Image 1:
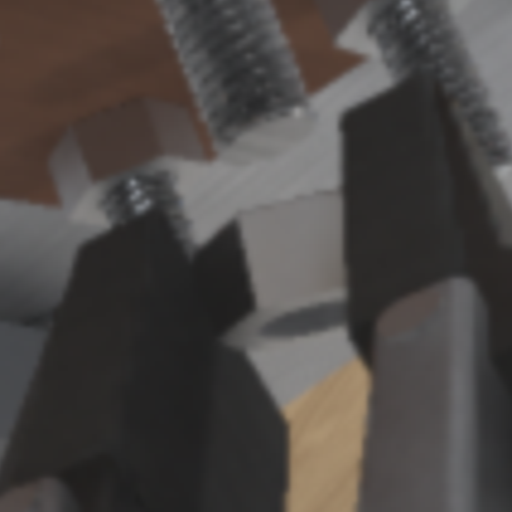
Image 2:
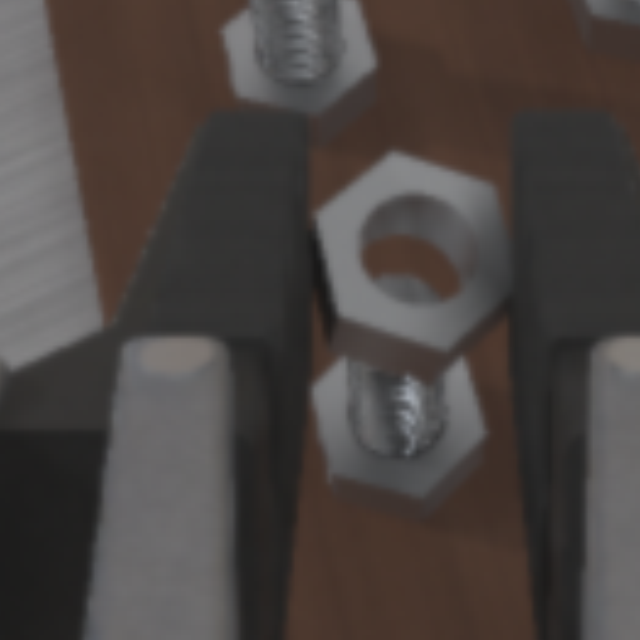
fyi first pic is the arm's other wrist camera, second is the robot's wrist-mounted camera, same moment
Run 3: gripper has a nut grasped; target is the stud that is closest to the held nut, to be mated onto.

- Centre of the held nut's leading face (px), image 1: [294, 225]
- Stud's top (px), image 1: [269, 140]
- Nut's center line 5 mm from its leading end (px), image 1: [306, 280]
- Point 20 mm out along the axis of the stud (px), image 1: [351, 345]
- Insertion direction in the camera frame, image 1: [-0.36, -0.82, 0.44]
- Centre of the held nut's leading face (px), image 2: [403, 288]
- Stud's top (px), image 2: [396, 322]
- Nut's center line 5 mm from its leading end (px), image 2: [412, 265]
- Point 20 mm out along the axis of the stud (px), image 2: [395, 228]
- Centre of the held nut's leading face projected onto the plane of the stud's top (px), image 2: [404, 325]
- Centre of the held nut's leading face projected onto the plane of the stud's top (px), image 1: [261, 143]
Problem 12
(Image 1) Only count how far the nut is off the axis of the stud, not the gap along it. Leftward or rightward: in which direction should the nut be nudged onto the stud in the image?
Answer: Rightward
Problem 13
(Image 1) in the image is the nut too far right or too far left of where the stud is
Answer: too far left
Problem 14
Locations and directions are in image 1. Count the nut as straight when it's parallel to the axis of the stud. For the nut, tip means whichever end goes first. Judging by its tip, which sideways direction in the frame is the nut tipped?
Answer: Right
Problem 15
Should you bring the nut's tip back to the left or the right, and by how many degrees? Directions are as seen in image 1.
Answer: The left, 8°
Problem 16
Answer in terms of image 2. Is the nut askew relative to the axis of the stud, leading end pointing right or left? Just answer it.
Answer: Left
